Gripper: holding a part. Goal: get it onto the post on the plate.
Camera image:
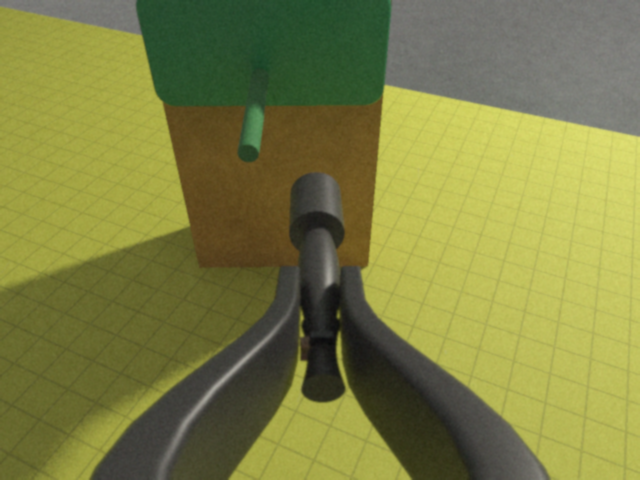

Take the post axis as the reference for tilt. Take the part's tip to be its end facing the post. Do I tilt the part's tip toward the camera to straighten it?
Yes.

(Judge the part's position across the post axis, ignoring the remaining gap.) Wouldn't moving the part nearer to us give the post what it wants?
Yes

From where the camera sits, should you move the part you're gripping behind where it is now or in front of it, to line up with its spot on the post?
In front

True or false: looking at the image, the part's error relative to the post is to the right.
True
